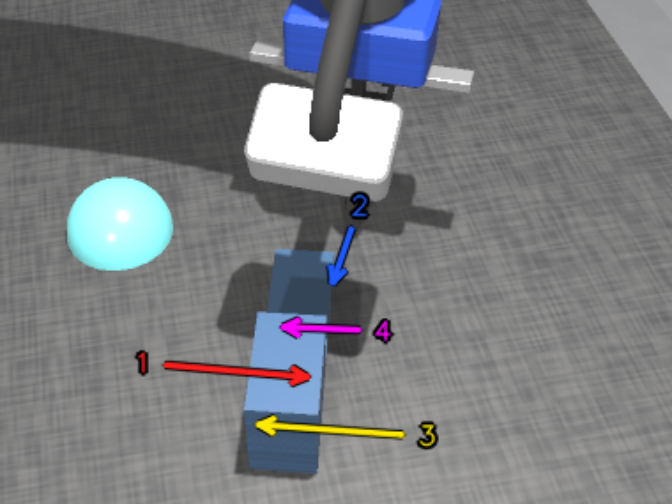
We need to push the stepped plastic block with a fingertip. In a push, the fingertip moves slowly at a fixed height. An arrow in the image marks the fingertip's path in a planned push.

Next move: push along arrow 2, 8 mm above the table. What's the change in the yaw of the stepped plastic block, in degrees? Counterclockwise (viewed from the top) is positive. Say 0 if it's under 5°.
0
